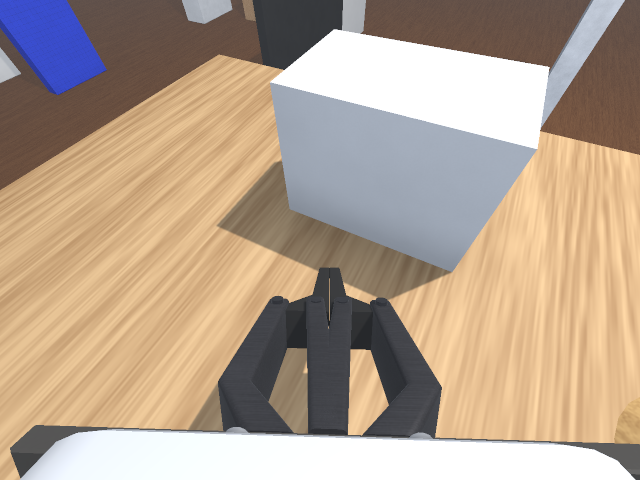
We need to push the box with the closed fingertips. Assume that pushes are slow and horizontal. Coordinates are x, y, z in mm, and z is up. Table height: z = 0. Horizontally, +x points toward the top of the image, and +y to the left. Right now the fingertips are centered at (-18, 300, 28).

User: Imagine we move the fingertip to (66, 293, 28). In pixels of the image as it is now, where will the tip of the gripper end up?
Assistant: (335, 174)

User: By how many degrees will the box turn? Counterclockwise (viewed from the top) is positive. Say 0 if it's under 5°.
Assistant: -21
